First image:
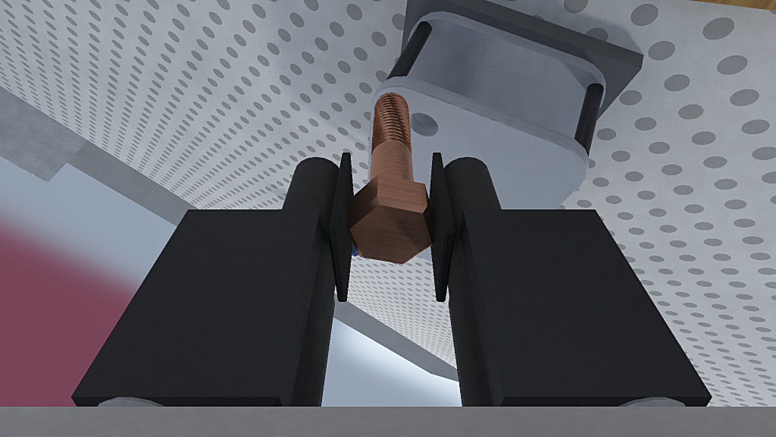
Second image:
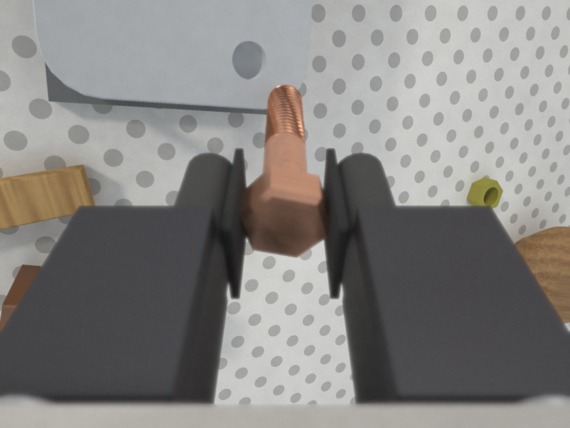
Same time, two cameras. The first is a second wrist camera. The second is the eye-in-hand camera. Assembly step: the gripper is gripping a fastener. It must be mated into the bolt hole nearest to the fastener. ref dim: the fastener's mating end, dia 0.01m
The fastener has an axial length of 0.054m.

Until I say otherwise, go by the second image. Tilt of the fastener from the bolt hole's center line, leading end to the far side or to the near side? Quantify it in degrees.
22.9° to the far side

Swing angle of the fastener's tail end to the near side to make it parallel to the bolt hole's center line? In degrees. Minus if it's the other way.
-22.9

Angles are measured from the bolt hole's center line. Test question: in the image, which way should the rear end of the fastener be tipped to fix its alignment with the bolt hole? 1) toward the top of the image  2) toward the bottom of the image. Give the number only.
1

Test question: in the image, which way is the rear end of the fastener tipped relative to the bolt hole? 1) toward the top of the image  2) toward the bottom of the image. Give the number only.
2

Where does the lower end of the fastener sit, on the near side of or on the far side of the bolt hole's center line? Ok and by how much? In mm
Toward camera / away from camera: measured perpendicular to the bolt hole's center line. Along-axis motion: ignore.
8.0 mm to the far side

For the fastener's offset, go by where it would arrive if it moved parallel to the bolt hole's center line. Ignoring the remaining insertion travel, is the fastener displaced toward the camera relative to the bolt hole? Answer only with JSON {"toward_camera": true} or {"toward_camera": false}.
{"toward_camera": false}
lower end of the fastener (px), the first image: (391, 108)
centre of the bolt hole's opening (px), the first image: (423, 124)
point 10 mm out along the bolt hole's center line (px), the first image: (411, 148)
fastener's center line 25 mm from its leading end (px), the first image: (391, 154)
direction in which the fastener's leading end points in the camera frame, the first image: [0.00, -0.65, 0.76]
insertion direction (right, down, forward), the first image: [0.39, -0.82, 0.42]
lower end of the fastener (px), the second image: (285, 100)
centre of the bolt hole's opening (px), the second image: (249, 60)
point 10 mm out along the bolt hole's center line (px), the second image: (261, 58)
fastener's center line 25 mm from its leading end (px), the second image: (285, 146)
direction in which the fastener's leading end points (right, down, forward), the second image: [0.00, -0.65, 0.76]
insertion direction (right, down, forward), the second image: [-0.39, -0.30, 0.87]
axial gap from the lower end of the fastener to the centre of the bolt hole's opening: 6.6 mm
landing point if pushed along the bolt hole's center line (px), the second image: (276, 99)
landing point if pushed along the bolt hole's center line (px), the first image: (400, 92)
